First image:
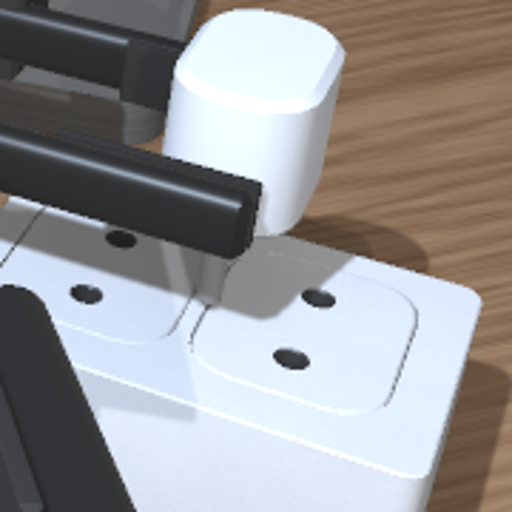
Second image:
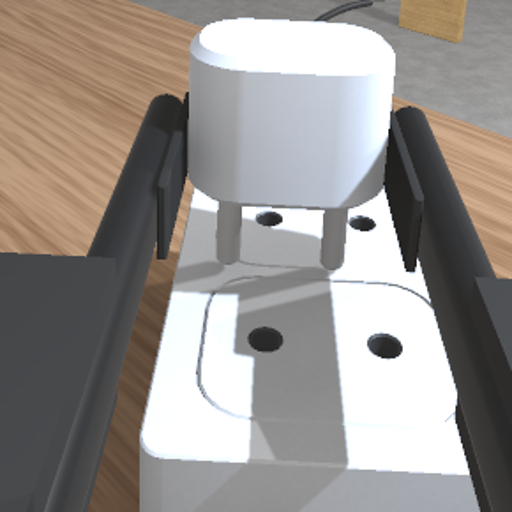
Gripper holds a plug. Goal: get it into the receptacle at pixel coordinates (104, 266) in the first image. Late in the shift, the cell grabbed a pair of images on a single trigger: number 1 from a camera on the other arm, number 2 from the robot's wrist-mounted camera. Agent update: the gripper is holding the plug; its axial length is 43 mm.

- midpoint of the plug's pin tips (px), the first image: (222, 271)
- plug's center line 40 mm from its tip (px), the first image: (259, 69)
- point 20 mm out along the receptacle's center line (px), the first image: (117, 169)
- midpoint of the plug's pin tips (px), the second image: (279, 261)
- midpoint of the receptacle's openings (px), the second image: (325, 342)
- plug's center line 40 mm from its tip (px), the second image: (291, 56)
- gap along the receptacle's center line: 1.2 mm
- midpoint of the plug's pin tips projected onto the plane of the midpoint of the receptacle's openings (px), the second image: (279, 267)
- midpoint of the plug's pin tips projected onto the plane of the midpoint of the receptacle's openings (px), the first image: (221, 276)
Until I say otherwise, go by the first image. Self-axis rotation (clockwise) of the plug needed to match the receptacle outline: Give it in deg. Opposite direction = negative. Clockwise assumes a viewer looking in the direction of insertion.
0
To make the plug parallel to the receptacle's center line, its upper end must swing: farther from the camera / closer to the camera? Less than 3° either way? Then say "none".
none
